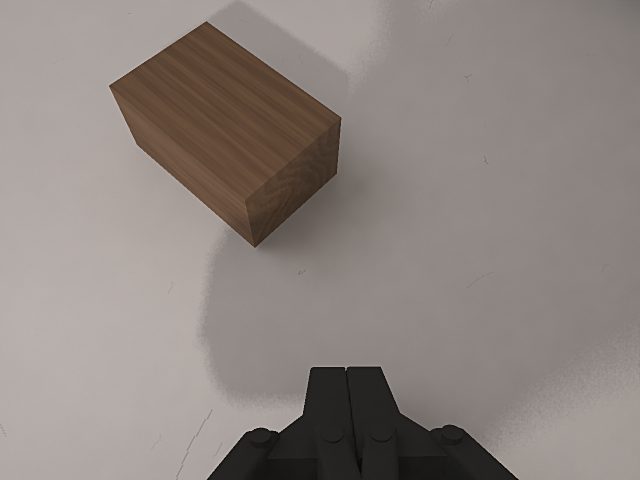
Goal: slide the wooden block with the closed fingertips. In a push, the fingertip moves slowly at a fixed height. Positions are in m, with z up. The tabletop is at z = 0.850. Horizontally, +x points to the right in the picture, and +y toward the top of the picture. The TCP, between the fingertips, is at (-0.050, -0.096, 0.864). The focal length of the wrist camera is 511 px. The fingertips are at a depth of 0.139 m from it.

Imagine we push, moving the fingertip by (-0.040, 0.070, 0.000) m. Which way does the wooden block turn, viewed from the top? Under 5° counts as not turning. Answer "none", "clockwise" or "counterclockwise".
clockwise

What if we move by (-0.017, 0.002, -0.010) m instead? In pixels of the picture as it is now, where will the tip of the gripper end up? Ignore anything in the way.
(283, 396)

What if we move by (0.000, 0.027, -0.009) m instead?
(341, 313)
